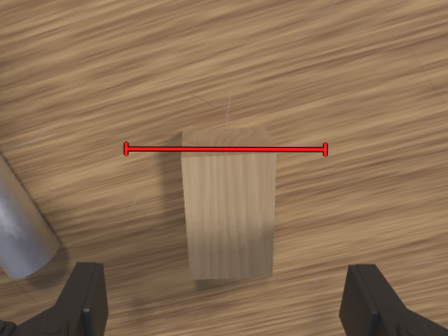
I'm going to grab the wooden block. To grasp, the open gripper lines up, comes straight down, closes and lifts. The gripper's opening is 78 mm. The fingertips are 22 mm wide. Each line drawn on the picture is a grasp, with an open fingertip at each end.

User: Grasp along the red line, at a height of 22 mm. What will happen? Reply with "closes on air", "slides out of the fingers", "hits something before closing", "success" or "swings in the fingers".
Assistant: success
